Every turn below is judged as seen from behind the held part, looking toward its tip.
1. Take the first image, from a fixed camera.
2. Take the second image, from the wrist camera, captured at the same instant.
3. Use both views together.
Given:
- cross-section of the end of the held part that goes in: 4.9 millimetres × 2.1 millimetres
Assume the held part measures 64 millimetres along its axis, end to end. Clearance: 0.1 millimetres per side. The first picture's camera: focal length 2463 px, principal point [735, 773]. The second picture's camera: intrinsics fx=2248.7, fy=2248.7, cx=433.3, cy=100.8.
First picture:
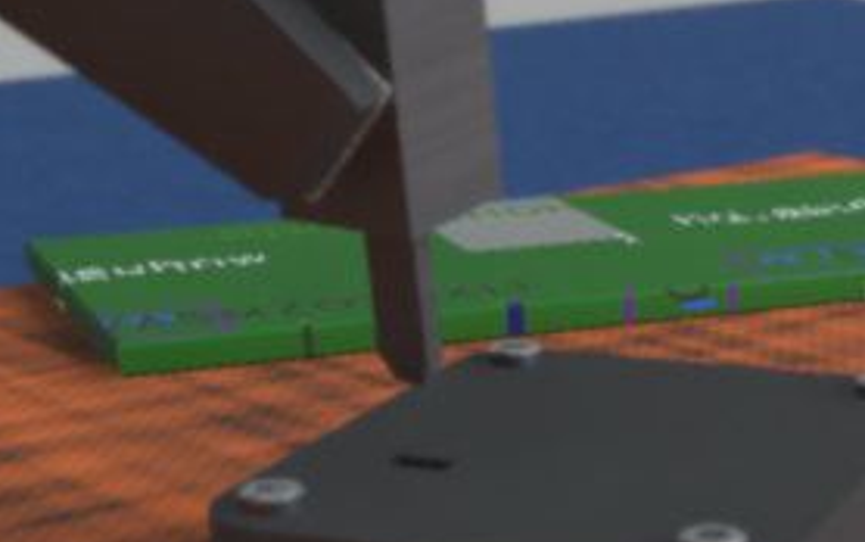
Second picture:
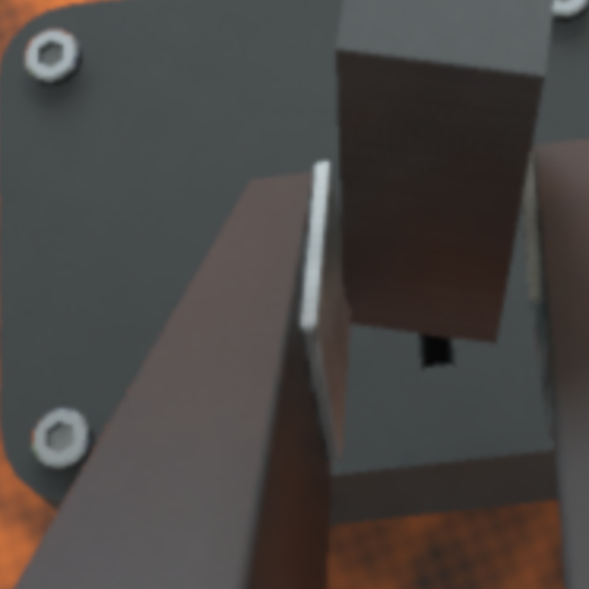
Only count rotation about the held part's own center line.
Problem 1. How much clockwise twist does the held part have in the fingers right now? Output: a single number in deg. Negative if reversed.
13
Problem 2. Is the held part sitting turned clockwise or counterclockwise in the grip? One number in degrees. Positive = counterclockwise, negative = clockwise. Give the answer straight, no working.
-13
